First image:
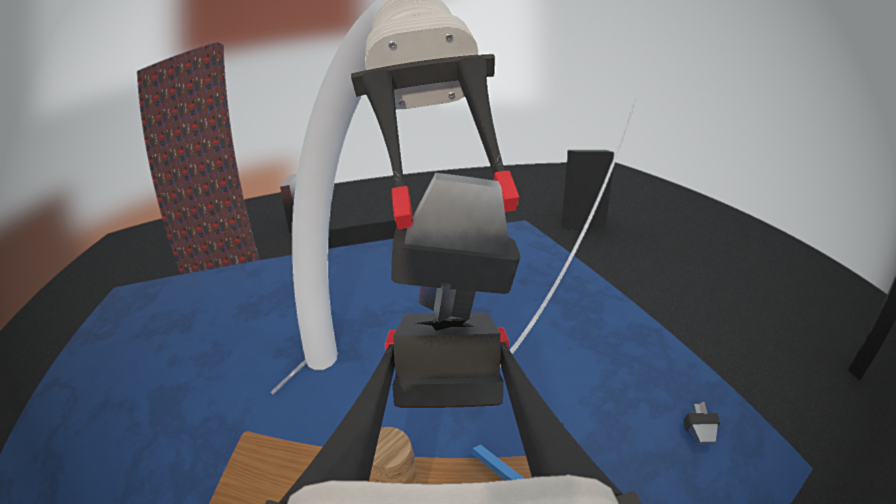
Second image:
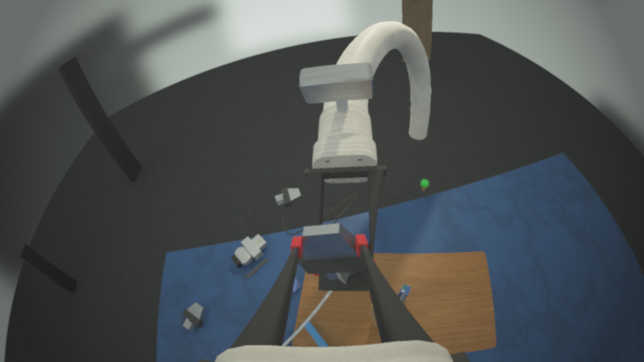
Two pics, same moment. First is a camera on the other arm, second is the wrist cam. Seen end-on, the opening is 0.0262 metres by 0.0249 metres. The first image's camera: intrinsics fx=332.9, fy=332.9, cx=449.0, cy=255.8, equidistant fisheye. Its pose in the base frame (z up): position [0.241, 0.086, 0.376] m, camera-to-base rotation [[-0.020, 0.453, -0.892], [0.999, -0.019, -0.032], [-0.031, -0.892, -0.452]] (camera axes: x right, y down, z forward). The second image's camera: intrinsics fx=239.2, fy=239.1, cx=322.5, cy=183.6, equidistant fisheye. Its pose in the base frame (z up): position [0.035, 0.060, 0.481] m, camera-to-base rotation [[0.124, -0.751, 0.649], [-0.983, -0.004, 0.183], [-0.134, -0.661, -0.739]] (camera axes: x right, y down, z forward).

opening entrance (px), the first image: x=446, y=322
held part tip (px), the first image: x=446, y=306
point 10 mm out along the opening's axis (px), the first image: x=446, y=302
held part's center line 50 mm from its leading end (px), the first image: x=462, y=213
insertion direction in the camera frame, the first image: [0.02, 1.00, 0.04]
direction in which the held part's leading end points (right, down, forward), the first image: [-0.14, 0.84, 0.53]
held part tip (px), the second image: x=342, y=272
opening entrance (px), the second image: x=343, y=267
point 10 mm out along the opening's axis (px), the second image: x=342, y=268
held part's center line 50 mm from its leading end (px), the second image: x=326, y=241
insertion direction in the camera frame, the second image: [0.17, 0.29, 0.94]
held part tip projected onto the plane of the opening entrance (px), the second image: x=343, y=271
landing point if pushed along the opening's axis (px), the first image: x=446, y=321

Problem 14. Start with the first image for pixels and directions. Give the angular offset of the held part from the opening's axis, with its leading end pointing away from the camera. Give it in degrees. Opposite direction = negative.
31

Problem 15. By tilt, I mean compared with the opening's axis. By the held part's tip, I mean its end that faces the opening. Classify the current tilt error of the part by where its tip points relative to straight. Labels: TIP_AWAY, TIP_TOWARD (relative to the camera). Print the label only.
TIP_AWAY

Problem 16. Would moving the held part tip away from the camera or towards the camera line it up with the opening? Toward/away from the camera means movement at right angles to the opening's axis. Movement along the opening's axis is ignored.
towards

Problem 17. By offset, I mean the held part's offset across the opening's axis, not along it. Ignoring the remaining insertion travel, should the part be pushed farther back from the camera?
No.

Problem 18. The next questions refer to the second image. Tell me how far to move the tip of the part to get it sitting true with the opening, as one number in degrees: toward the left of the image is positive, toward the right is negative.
8°

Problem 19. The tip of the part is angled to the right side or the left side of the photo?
It is angled to the right side.
